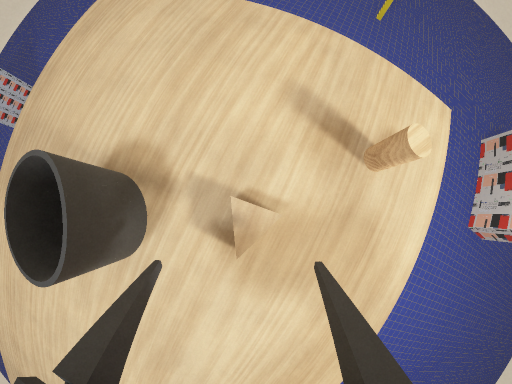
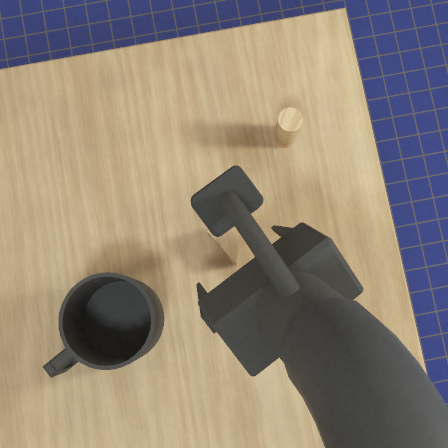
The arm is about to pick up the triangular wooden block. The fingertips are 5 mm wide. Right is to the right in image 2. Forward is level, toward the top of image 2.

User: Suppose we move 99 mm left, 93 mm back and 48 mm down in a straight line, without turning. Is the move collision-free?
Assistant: No
